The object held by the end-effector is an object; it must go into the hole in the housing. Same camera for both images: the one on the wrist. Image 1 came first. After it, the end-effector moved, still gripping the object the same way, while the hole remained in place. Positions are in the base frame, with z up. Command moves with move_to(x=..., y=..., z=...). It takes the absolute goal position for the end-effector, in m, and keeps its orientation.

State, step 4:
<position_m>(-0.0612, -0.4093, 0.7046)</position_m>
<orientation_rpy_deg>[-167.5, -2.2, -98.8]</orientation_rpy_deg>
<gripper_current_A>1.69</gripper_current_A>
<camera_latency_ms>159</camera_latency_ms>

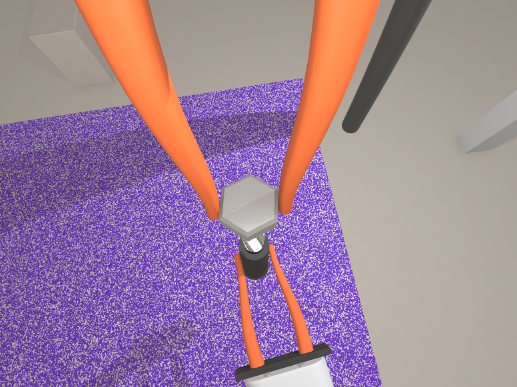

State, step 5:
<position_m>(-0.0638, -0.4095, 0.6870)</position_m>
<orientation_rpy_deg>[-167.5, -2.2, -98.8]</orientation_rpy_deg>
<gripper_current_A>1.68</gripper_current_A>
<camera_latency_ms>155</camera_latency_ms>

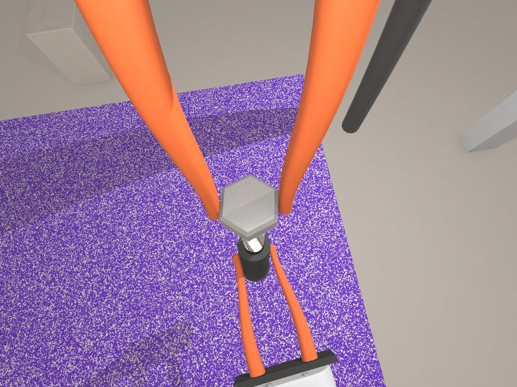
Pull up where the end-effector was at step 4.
(-0.0612, -0.4093, 0.7046)
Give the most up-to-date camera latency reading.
155 ms
